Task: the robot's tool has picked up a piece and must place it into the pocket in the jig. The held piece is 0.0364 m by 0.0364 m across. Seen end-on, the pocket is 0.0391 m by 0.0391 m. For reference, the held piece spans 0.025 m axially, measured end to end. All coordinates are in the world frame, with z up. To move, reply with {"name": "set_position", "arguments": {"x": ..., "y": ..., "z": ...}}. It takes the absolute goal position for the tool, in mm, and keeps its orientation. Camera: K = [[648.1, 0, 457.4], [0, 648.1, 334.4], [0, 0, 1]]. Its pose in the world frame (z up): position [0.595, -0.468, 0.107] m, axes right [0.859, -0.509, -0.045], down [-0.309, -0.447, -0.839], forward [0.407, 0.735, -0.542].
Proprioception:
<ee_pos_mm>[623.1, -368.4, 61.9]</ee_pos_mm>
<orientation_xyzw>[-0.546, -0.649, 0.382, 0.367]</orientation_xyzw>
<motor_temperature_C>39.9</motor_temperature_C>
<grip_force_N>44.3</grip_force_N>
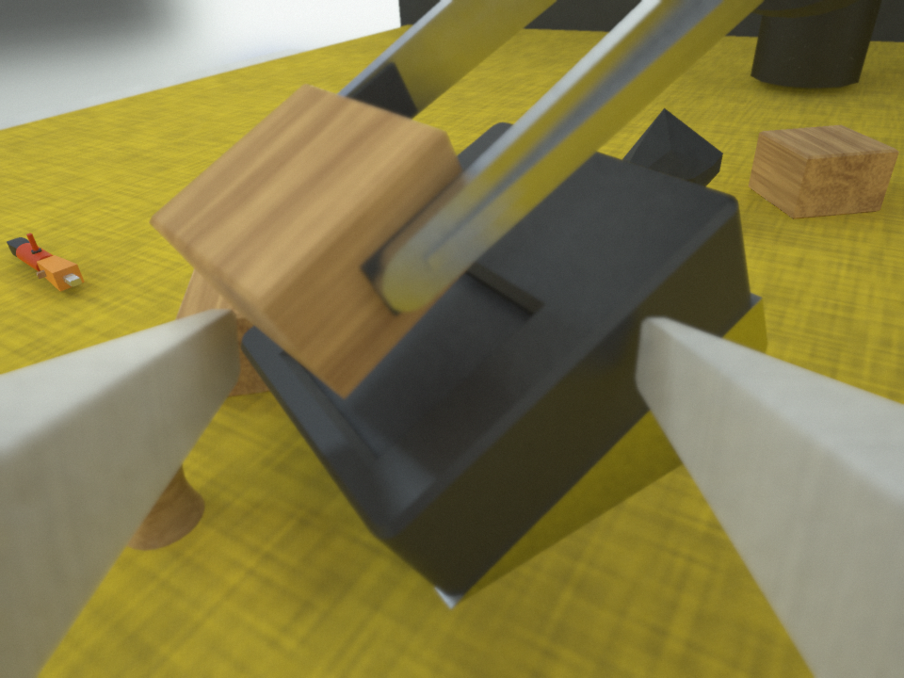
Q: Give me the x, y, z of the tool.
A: [623.1, -368.4, 61.9]

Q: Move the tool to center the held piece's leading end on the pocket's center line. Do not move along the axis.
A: {"name": "set_position", "arguments": {"x": 623.7, "y": -367.3, "z": 62.2}}

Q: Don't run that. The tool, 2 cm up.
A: {"name": "set_position", "arguments": {"x": 623.1, "y": -368.4, "z": 81.9}}
